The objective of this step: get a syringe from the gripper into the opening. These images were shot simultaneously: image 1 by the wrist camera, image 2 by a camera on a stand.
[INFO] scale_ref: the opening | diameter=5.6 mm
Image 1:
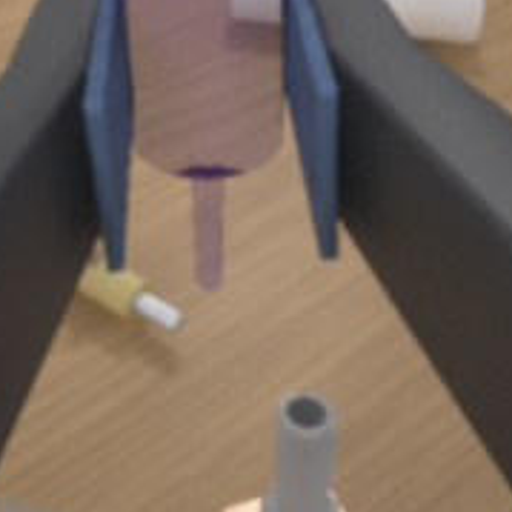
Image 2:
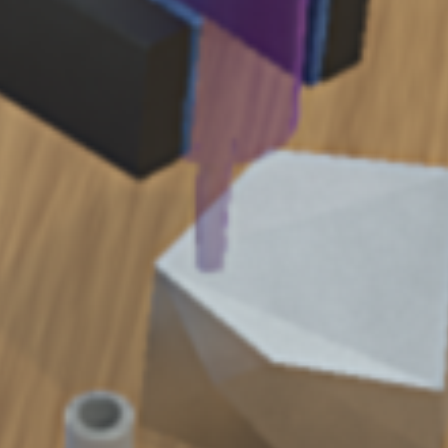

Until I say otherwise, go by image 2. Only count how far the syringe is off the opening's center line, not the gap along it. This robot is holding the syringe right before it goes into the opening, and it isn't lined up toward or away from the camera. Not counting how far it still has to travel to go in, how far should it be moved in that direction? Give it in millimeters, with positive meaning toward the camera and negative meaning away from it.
+6.2 mm
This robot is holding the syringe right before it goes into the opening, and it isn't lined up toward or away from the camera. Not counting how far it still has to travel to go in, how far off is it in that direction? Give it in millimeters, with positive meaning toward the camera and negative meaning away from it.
-6.2 mm
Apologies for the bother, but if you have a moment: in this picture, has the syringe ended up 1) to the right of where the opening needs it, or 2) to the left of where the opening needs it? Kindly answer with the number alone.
1
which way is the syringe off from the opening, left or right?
right
